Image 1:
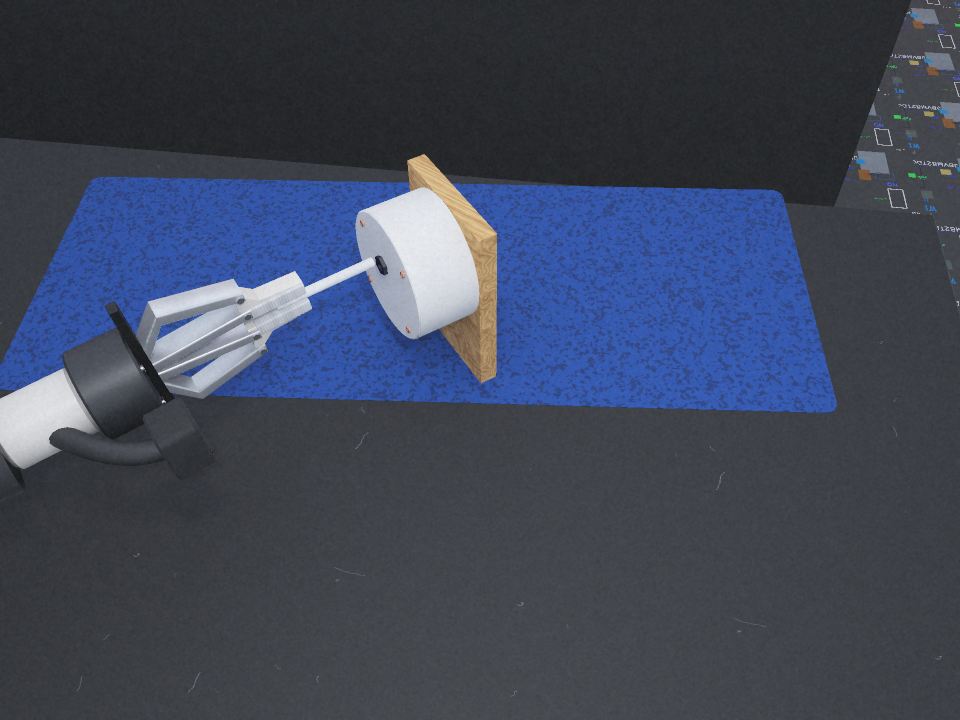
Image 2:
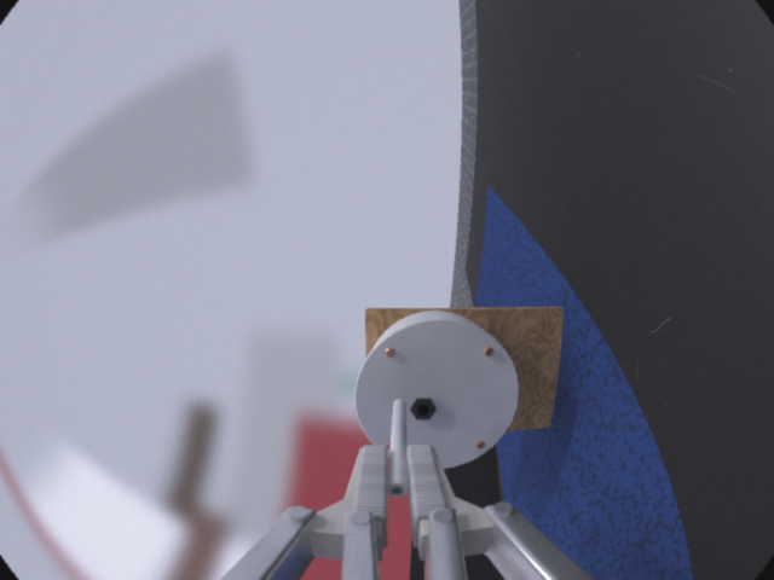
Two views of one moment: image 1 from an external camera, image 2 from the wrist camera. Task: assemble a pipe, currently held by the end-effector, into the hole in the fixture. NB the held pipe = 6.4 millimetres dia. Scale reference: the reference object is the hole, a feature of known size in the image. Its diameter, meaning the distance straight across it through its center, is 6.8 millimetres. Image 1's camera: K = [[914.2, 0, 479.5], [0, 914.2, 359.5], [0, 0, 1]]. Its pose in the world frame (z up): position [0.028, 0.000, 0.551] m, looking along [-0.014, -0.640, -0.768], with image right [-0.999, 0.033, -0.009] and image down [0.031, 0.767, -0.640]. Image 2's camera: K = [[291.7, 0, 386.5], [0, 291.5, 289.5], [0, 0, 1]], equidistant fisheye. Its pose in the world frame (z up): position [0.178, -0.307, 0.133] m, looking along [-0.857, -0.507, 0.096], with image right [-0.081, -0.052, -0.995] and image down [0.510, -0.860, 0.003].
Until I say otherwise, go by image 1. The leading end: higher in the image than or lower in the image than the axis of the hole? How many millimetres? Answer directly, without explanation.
Higher, 4.2 mm
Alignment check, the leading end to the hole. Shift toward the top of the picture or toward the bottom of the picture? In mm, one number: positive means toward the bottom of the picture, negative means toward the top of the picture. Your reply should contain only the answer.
4.2
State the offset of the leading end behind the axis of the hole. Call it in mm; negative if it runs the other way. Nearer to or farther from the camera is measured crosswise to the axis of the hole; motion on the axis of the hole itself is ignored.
-13.1
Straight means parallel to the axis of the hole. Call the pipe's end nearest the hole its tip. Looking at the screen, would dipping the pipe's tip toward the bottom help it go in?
Yes
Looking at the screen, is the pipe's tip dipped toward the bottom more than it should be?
No
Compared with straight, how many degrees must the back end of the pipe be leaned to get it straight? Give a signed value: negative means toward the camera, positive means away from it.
-1.6°
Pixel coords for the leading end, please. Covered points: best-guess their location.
(372, 261)
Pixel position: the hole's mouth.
(379, 266)
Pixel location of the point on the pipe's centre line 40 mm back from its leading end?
(316, 287)
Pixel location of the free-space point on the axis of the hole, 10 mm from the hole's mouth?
(366, 271)
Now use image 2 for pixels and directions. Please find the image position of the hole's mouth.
(423, 410)
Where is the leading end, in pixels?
(399, 404)
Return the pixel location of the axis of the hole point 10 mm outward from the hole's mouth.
(423, 418)
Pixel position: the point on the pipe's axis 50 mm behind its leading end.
(398, 458)
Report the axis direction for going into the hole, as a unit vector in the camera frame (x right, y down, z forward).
[0.10, -0.02, 1.00]
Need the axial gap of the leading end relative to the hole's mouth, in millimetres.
6.8 mm
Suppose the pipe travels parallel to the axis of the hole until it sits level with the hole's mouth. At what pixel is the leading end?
(400, 399)
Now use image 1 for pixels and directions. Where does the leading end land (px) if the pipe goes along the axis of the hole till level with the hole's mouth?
(382, 257)
